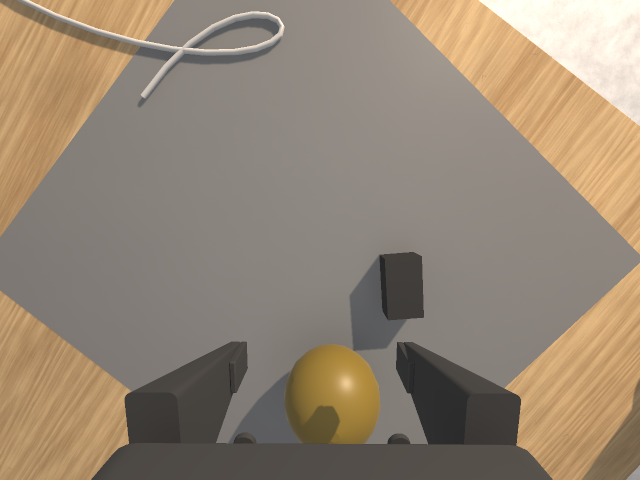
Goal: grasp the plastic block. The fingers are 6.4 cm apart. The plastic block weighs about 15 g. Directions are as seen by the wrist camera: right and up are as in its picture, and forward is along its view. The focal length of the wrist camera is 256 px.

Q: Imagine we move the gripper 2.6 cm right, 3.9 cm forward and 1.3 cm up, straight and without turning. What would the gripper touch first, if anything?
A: Nothing
